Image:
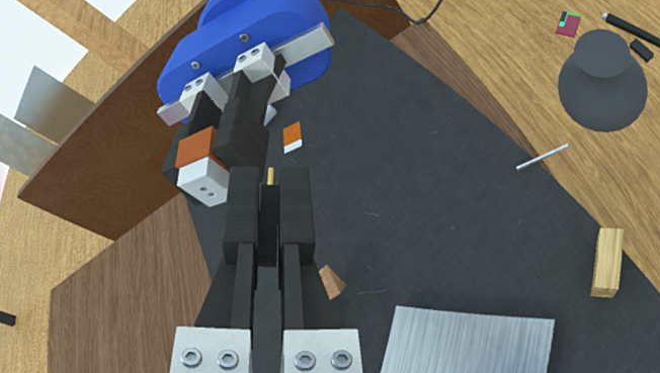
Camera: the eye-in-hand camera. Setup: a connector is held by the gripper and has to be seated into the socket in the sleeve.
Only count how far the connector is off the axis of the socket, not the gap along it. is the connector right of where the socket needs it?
yes
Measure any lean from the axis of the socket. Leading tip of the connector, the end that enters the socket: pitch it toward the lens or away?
Away
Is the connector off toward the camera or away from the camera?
toward the camera
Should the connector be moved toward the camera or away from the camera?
away from the camera
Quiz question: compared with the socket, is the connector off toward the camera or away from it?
Toward it
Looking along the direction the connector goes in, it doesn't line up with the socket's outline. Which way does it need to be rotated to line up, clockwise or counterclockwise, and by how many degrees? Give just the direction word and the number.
counterclockwise 33
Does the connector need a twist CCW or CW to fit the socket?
It needs a 33° twist CCW.
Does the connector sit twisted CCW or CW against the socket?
It sits twisted 33° CW.
